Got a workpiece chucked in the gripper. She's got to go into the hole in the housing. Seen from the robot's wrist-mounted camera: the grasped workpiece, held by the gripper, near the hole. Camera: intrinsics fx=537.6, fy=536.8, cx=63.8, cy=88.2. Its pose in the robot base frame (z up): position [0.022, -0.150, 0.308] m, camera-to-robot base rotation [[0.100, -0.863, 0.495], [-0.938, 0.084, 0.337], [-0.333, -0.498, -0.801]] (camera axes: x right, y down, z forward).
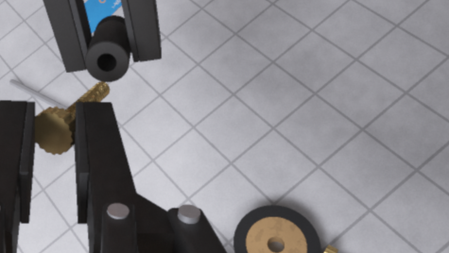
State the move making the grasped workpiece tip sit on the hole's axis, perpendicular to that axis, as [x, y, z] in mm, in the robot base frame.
[3.1, -1.2, 4.3]
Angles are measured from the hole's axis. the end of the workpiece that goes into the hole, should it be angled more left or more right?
left
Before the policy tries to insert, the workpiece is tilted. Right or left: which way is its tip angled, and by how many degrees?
Right, 17 degrees
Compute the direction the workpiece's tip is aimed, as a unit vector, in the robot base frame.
[0.75, -0.18, -0.63]
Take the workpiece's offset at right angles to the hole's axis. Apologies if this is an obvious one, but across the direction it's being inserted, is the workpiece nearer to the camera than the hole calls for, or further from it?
further
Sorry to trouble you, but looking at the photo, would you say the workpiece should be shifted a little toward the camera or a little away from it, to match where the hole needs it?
toward
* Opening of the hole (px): x=106, y=62
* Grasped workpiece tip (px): x=102, y=88
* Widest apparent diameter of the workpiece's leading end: 16 px
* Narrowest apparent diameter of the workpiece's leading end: 13 px
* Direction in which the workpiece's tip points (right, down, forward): [0.46, -0.35, 0.82]
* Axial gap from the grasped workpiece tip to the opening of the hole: 12.0 mm
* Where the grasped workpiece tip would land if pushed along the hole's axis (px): x=106, y=75
